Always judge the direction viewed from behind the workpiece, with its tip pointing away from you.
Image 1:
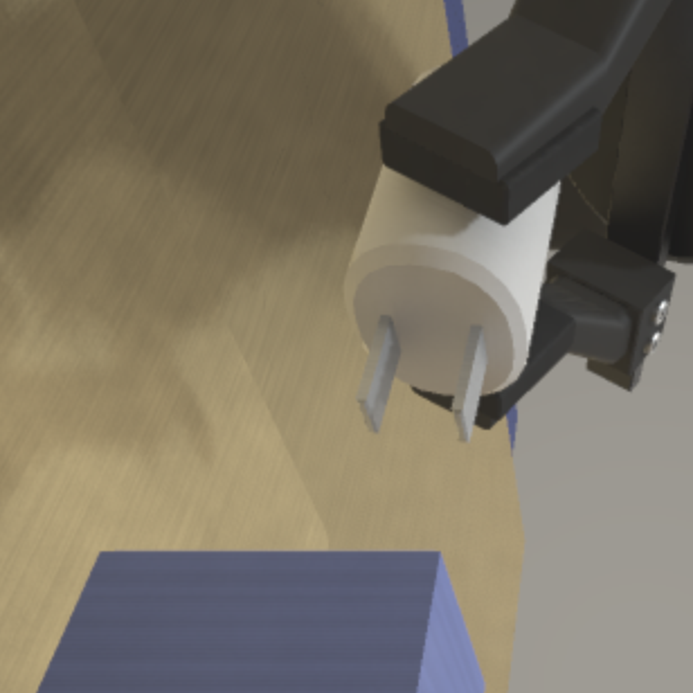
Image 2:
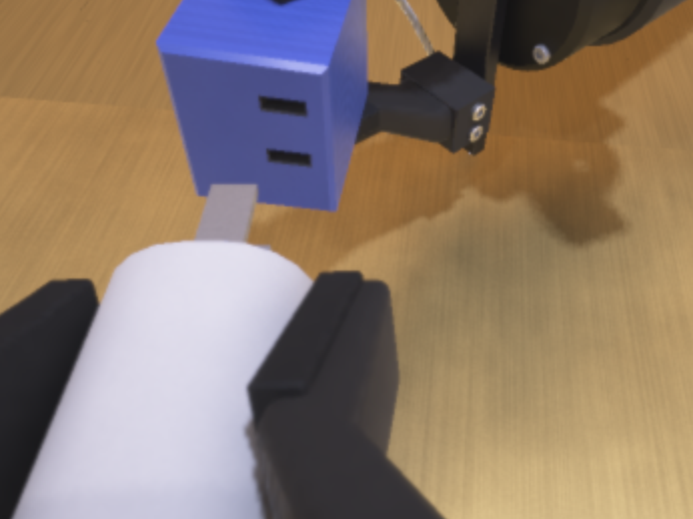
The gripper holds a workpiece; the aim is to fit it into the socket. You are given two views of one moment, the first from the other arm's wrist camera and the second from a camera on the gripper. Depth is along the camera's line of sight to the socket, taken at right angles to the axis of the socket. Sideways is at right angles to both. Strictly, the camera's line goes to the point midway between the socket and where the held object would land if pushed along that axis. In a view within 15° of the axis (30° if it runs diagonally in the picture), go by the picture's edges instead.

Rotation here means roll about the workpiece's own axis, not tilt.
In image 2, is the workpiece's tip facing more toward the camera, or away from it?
away
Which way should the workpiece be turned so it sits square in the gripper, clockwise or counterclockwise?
counterclockwise
